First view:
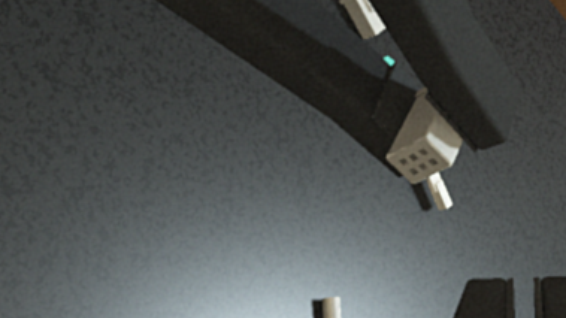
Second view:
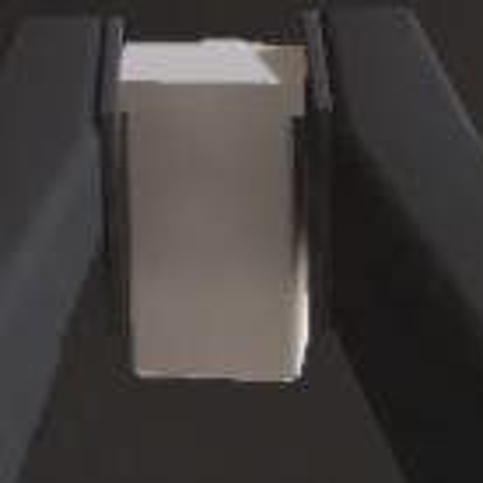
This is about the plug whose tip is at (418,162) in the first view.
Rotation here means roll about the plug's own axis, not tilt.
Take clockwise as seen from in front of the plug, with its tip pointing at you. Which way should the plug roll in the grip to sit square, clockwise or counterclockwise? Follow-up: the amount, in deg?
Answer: 8 deg clockwise
